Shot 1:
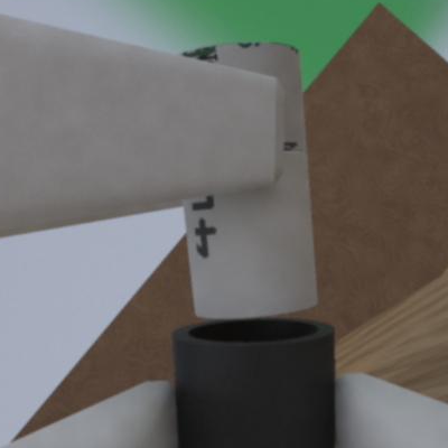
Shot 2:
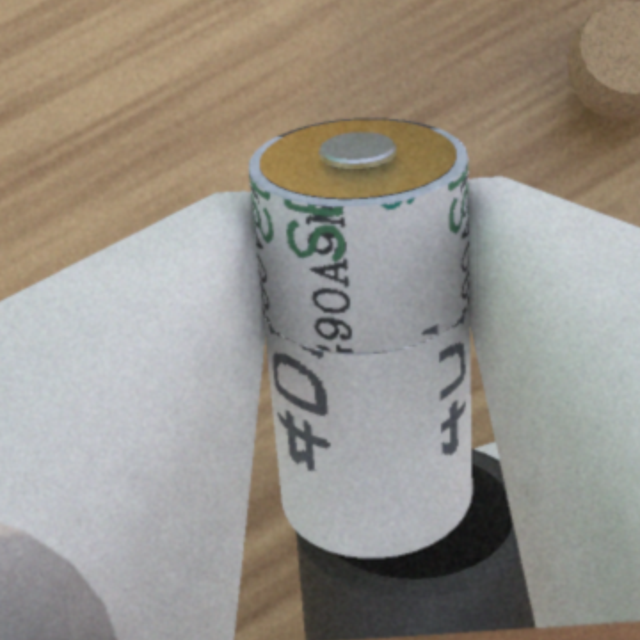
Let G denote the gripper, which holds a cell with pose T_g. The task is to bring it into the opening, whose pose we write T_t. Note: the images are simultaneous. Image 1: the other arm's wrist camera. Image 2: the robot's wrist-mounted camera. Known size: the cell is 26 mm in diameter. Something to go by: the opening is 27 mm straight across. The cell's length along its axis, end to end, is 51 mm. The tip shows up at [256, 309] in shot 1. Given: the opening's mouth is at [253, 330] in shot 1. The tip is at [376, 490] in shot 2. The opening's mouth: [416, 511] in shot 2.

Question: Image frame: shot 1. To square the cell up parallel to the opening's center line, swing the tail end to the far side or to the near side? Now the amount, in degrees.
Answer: 0 degrees
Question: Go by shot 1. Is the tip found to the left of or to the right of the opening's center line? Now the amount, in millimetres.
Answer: 0.8 mm right
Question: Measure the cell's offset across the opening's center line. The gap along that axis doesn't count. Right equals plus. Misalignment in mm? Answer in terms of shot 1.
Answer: 0.8 mm
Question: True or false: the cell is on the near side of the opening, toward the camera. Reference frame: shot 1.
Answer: False
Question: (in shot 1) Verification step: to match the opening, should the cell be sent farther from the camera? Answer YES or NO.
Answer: NO
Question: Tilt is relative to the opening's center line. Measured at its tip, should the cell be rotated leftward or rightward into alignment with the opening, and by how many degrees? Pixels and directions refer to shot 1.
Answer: Leftward, 4°
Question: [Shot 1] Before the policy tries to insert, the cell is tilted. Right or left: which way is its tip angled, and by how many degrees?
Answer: Right, 4 degrees
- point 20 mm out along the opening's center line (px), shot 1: [250, 231]
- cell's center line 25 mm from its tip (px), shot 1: [245, 188]
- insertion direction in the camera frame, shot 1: [0.03, 0.97, 0.23]
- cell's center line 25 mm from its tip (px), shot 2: [368, 335]
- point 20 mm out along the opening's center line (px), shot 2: [411, 385]
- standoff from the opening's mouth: 3.5 mm
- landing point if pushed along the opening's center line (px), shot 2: [378, 511]
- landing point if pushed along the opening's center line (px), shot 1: [257, 325]
